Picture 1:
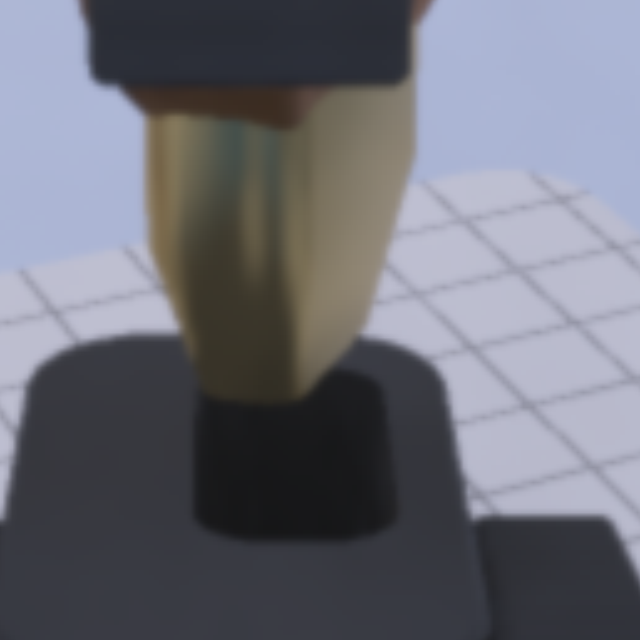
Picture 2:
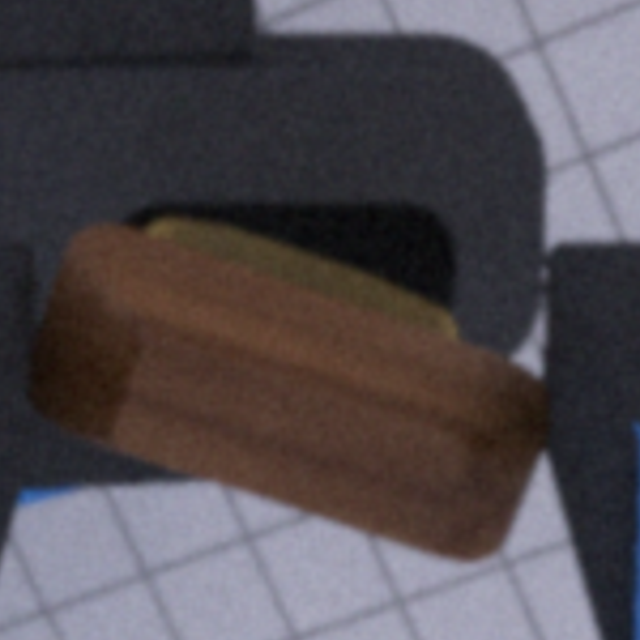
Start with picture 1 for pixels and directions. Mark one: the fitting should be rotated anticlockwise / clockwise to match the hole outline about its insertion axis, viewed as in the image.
anticlockwise
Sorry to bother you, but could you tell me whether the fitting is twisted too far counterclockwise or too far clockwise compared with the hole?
Clockwise
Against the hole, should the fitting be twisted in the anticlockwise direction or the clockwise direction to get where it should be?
anticlockwise
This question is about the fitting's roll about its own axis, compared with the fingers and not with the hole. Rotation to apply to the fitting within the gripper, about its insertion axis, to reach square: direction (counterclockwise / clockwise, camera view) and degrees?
counterclockwise, 19°
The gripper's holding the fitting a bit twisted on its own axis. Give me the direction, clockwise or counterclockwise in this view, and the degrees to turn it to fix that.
Counterclockwise, 19°
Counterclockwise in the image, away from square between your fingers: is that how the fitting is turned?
No
